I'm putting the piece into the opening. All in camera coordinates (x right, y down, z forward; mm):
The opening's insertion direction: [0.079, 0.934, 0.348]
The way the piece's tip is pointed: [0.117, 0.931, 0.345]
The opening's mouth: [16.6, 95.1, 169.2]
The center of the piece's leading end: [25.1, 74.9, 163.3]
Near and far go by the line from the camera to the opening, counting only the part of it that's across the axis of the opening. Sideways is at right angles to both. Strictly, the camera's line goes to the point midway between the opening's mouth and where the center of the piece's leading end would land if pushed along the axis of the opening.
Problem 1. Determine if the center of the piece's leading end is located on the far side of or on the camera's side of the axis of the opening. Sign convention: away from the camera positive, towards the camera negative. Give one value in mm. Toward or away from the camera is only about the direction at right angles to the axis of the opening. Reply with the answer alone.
2.4

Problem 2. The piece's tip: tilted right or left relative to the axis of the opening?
Right

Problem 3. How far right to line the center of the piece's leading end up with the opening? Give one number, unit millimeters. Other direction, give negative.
-9.9
